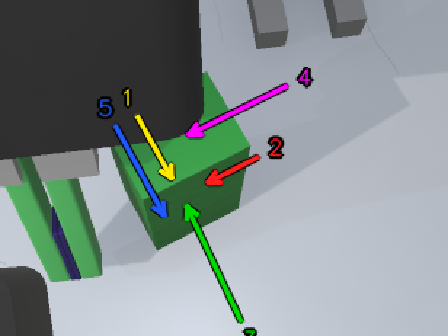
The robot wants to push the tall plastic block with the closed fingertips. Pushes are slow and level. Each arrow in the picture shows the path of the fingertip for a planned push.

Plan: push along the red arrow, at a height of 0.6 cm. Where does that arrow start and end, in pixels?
From [257, 157] to [207, 182]

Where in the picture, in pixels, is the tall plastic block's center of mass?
[178, 171]

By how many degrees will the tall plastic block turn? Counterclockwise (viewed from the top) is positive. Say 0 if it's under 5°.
0
